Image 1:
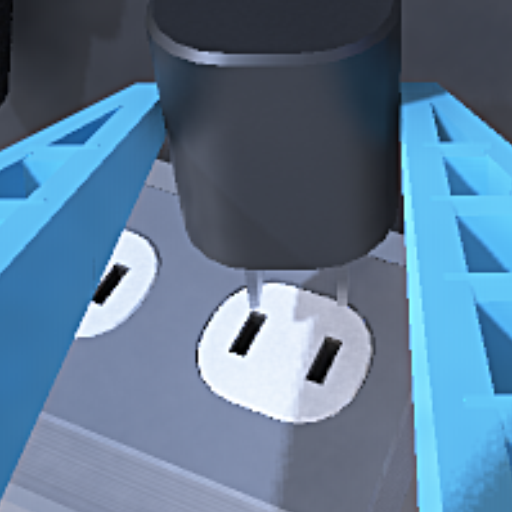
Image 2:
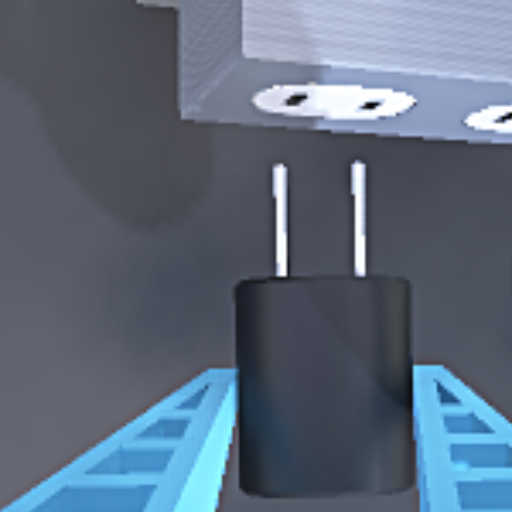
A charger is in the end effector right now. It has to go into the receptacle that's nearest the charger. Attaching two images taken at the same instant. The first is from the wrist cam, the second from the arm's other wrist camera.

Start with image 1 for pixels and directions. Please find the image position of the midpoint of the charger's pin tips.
(300, 290)
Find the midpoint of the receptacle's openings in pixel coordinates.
(285, 346)
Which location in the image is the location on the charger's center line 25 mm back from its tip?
(290, 171)
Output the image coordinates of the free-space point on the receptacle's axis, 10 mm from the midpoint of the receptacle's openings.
(282, 305)
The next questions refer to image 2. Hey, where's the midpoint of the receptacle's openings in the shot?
(333, 102)
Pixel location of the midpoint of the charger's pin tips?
(319, 166)
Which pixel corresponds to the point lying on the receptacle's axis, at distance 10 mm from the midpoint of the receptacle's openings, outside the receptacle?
(333, 165)
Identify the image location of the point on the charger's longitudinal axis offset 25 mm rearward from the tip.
(323, 319)
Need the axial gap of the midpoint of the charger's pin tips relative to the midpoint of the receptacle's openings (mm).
9.8 mm
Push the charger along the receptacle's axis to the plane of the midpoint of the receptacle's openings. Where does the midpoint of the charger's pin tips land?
(319, 107)
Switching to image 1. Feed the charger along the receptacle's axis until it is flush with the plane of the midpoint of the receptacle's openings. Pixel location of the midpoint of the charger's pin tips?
(303, 330)
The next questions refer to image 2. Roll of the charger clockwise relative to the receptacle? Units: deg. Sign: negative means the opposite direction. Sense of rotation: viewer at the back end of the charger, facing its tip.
-21.3
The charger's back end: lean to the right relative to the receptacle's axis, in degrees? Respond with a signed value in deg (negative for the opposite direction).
1.0
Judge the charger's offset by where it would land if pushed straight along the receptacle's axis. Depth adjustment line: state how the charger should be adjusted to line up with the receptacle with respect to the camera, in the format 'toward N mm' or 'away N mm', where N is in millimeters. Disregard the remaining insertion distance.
toward 2.8 mm
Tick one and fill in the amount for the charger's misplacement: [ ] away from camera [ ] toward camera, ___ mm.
Away from camera, 2.8 mm
